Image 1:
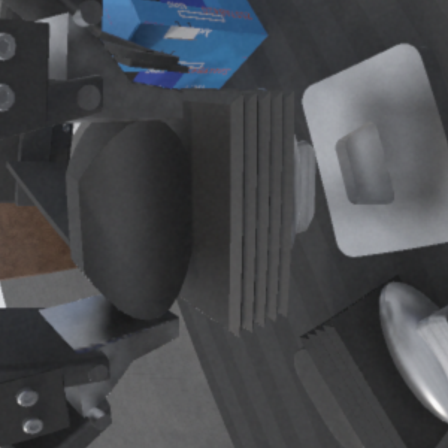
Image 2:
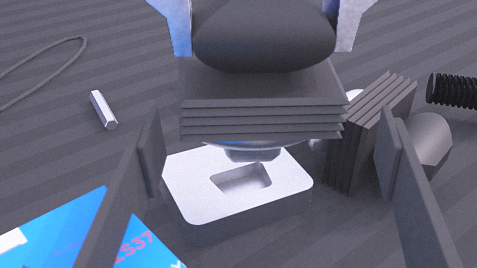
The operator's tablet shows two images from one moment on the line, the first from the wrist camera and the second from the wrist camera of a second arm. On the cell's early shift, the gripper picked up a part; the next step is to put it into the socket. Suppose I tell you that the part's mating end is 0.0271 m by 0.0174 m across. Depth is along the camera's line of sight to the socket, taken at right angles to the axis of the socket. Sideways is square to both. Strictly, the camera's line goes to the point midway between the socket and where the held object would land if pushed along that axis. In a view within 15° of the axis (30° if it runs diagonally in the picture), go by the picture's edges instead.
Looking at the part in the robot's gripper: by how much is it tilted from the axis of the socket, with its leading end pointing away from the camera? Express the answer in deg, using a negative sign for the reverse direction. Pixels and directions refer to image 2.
+5
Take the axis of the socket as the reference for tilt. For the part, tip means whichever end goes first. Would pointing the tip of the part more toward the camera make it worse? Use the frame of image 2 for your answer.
No
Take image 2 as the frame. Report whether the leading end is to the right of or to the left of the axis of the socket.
Right
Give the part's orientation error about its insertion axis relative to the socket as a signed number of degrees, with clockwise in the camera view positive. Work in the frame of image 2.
20°
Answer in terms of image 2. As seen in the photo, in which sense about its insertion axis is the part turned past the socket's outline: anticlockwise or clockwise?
clockwise
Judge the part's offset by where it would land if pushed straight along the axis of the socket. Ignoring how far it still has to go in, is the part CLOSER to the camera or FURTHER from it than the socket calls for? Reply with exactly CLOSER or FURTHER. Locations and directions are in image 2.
CLOSER
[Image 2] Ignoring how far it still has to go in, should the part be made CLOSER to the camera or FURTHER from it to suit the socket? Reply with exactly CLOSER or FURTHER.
FURTHER
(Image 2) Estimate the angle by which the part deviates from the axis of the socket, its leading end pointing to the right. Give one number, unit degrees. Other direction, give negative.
-2
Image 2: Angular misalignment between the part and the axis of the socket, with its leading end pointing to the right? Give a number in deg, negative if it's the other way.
-2
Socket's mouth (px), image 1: (363, 167)
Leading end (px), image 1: (297, 181)
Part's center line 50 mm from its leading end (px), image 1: (152, 211)
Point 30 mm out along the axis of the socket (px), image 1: (309, 183)
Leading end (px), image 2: (250, 150)
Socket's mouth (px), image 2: (243, 179)
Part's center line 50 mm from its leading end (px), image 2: (260, 46)
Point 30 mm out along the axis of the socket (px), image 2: (245, 127)
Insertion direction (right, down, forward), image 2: [-0.02, 0.82, 0.57]
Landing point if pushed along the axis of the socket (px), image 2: (248, 192)
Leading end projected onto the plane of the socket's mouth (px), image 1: (340, 169)
